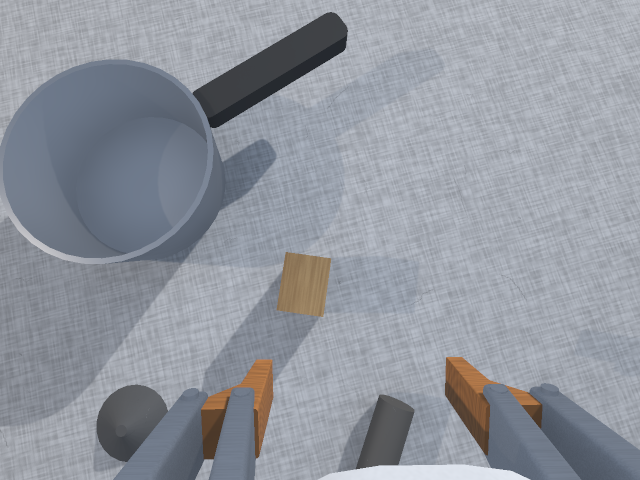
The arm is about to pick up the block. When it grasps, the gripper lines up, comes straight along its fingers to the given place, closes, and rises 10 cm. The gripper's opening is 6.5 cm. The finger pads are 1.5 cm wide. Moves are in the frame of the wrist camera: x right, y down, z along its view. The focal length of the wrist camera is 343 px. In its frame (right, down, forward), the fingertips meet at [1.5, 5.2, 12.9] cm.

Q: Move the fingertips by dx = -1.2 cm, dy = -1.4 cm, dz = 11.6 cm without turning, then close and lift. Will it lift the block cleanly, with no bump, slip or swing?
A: Yes
